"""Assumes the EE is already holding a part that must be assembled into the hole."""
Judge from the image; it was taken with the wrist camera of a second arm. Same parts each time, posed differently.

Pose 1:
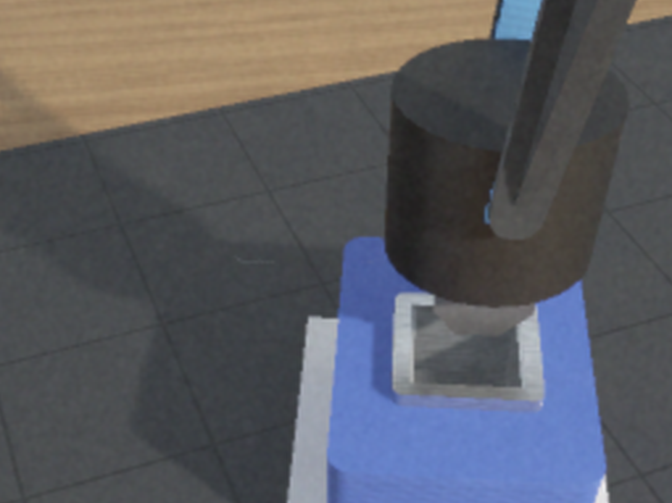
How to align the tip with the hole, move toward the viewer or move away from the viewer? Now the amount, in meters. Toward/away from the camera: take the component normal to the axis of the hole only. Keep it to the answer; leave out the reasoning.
Toward, 0.002 m
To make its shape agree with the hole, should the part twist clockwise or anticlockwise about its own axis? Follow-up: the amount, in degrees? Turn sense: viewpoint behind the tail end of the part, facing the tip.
0°
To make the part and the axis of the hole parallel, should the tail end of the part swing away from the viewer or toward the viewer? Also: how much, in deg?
0°
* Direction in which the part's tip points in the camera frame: [-0.01, 0.62, 0.79]
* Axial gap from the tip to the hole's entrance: 0.006 m

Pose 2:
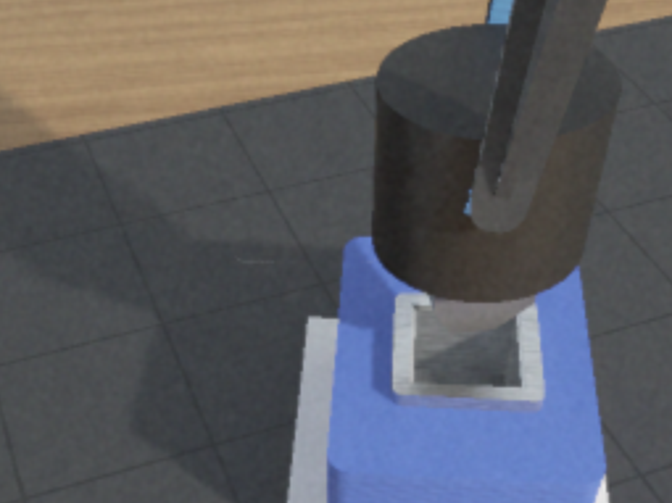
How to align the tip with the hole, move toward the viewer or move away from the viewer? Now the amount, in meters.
Away, 0.003 m
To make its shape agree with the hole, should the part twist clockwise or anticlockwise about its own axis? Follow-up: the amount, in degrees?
Clockwise, 12°
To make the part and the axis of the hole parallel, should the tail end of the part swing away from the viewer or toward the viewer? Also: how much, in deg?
0°
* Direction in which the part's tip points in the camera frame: [0.00, 0.62, 0.79]
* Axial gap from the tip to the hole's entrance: 0.011 m
